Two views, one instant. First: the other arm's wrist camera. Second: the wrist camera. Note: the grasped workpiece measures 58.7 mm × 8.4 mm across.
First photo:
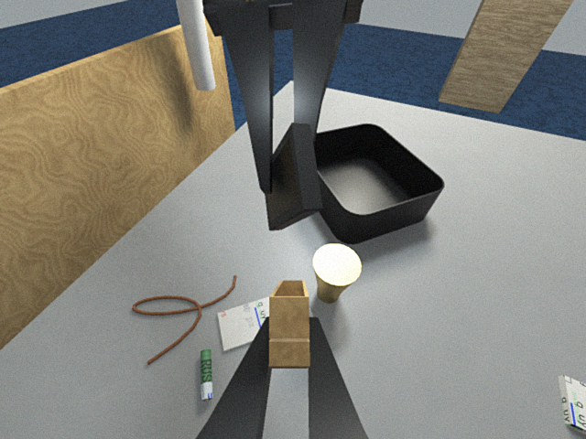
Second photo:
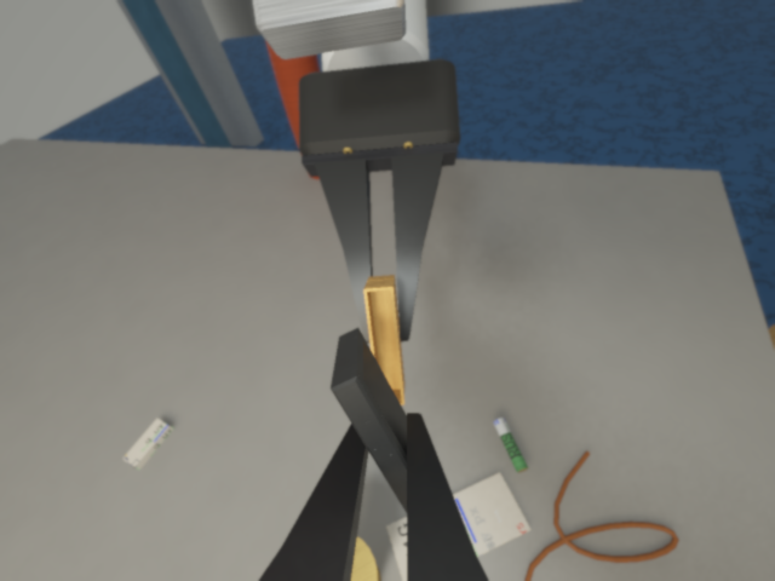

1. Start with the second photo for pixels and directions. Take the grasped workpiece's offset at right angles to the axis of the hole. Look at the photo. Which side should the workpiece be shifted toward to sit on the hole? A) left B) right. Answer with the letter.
A
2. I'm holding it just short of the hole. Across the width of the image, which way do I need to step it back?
To the left.
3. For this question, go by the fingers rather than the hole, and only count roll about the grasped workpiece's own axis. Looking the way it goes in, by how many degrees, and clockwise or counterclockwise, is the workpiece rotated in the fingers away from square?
It's rotated 25° counterclockwise away from square.
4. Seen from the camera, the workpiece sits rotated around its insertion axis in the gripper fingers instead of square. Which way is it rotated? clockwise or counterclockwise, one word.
counterclockwise
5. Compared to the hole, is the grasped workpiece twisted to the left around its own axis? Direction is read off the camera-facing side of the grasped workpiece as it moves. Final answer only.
Yes
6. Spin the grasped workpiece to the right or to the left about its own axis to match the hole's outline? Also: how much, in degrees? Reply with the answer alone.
Right, 20°
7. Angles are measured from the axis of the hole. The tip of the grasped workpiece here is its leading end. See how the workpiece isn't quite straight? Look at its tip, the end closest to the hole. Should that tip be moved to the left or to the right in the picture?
Right
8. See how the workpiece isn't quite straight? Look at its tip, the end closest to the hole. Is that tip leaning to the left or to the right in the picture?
Left
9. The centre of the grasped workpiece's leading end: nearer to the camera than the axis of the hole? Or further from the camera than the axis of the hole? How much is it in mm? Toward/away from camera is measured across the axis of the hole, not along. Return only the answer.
Further, 2.5 mm
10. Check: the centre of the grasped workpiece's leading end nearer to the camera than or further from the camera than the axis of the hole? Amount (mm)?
Further, 2.5 mm
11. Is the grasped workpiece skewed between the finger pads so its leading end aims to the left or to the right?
Left
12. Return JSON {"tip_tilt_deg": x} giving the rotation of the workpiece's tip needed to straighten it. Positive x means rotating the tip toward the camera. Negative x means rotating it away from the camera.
{"tip_tilt_deg": 2}
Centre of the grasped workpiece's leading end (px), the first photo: (290, 222)
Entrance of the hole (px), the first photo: (291, 286)
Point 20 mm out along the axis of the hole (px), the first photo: (291, 244)
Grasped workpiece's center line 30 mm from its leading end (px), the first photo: (283, 166)
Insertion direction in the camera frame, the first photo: [0.01, 0.99, -0.14]
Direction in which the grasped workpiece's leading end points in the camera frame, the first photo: [0.13, 0.98, -0.14]
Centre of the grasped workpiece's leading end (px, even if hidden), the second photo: (381, 389)
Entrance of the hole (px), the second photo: (385, 349)
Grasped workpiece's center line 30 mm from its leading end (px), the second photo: (386, 440)
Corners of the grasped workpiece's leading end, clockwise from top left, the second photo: (342, 336), (357, 329), (417, 437), (403, 444)
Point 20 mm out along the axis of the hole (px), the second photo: (382, 370)
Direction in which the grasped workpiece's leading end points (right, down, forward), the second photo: [-0.07, -0.28, 0.96]
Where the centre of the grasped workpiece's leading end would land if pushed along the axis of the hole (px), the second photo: (386, 354)
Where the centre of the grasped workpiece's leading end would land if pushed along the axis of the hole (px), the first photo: (291, 285)
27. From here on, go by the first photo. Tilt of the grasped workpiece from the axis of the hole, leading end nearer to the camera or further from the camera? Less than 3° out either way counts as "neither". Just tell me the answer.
neither
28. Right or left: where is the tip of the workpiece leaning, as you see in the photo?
right
